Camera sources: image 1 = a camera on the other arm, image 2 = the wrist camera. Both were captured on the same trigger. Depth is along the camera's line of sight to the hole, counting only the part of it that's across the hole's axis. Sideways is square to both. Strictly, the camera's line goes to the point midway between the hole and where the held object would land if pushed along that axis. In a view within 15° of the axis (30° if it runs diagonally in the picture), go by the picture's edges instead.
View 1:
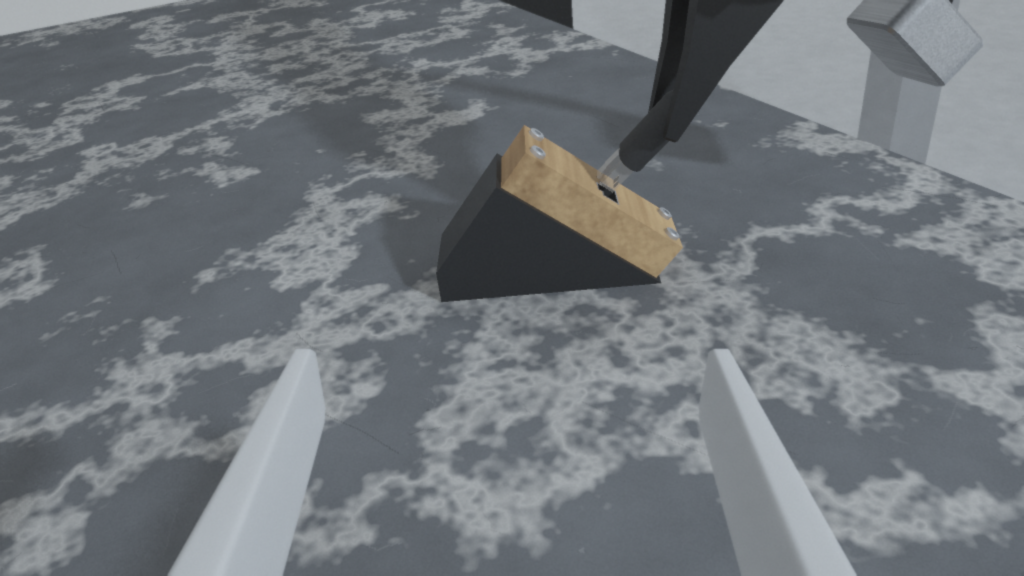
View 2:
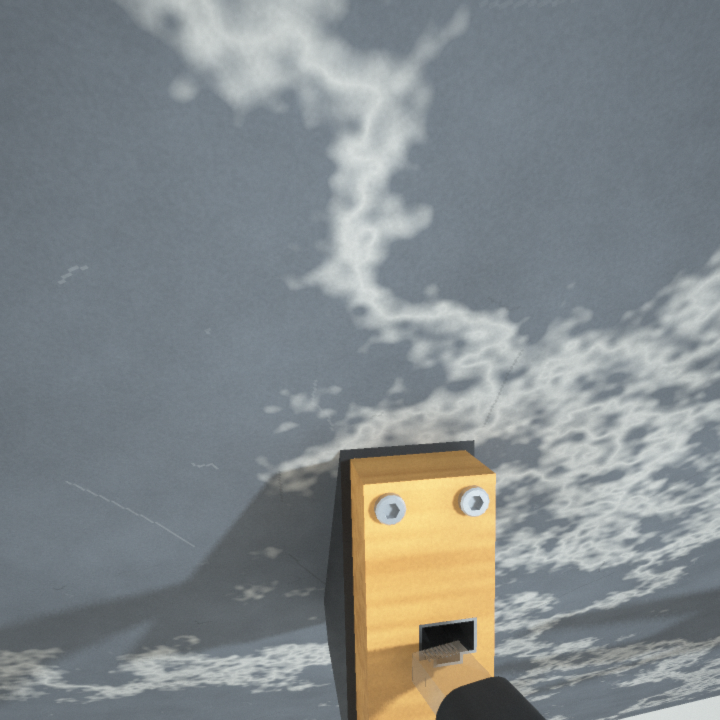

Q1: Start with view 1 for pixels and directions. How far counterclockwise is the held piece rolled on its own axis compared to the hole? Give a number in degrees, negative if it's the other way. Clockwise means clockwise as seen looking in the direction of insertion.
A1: -1.4
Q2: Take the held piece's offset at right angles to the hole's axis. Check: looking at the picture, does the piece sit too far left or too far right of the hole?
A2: Too far left
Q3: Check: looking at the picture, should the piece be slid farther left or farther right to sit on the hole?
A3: Farther right
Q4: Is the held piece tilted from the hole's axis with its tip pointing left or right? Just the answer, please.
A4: left
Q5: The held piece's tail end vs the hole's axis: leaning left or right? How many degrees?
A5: right, 5.3°
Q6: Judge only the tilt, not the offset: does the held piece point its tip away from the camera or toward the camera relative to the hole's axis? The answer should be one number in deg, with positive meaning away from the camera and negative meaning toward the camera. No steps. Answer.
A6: 10.5
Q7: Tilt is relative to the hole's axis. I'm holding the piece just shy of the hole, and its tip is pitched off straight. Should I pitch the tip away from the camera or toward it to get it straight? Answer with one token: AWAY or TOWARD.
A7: TOWARD
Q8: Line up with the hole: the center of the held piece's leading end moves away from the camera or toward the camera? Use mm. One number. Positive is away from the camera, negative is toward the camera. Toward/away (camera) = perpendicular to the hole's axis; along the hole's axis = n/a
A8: -2.7
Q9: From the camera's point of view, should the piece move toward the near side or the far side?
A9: Toward the near side.
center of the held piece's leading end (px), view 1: (606, 181)
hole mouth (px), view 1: (609, 193)
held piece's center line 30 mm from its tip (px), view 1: (653, 132)
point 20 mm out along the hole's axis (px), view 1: (638, 156)
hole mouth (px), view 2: (448, 638)
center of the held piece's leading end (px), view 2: (435, 660)
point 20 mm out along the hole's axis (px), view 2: (484, 706)
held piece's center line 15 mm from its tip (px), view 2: (473, 707)
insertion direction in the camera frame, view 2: [-0.17, -0.11, 0.98]
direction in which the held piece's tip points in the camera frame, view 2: [-0.37, -0.08, 0.93]
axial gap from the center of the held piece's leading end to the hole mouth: 2.5 mm
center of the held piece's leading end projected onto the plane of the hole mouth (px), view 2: (431, 652)
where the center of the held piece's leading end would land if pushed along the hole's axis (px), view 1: (603, 185)
